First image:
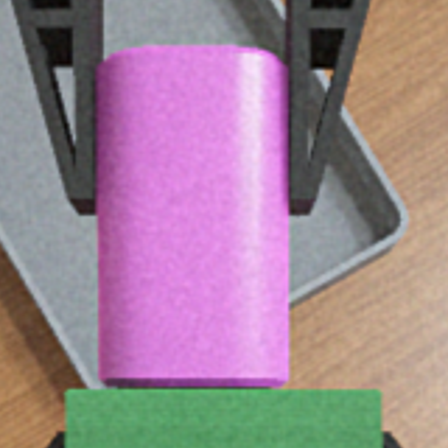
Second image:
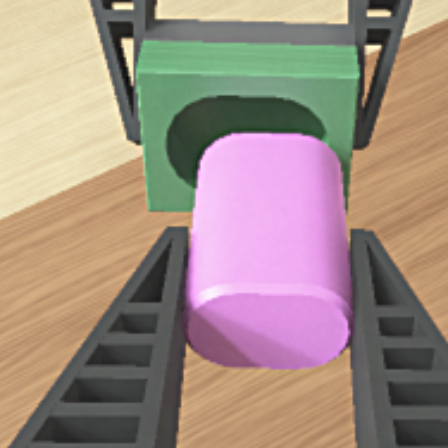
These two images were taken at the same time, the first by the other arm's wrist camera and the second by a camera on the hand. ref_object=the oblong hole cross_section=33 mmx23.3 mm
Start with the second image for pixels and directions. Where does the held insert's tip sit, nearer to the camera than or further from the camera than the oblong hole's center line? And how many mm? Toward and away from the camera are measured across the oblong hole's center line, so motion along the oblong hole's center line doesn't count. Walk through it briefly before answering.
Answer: The second image: tip at [270, 172], oblong hole at [247, 148]
The first image: tip at [193, 387], oblong hole at [223, 392]
Let g be the gap along the axis, d the offset away from the second image's camera, and s the offset to the right in the second image
s ≈ 4.8 mm
In the second image it looks 4.5 mm out along the axis: 0.52 g + 0.85 d - 0.02 s = 4.5
In the first image it looks 0.7 mm out along the axis: 1.0 g - 0.02 d = 0.7
Solving: g = 0.8 mm, d = 4.9 mm
=> Further, 4.9 mm

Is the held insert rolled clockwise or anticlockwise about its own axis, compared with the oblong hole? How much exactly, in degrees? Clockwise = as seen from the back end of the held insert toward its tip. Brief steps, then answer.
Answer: Across its tip, its midline runs from [206, 171] to [334, 173]
Matched to the oblong hole, that would run from [206, 170] to [334, 173]
So it's rolled about 0°
=> 0°

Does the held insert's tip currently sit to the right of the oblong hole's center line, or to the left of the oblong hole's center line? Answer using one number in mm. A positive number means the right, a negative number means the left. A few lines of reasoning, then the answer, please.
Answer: Tip at [270, 172], oblong hole at [247, 148]
Gap along the axis ≈ 0.8 mm
Pushed straight in, it lands at [270, 170]
Its miss has a component of 23.6 px to the right
Scale that way ≈ 4.93 px/mm
Offset = 23.6 / 4.93 = 4.8 mm
=> 4.8
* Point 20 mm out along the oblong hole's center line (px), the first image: [223, 255]
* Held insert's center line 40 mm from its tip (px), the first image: [192, 119]
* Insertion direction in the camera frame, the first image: [0.00, 1.00, 0.08]
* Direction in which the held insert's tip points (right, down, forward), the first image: [0.00, 1.00, 0.08]
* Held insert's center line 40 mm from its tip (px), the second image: [268, 301]
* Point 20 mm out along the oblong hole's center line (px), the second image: [244, 206]
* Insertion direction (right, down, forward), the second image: [-0.01, -0.66, 0.75]
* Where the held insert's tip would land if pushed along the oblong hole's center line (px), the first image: [193, 392]
